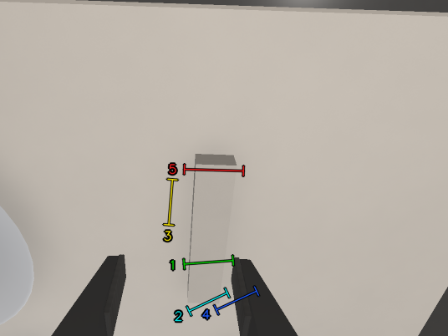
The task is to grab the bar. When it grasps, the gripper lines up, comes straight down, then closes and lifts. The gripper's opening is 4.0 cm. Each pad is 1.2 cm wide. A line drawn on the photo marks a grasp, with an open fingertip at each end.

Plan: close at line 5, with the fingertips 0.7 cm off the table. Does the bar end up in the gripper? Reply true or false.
true
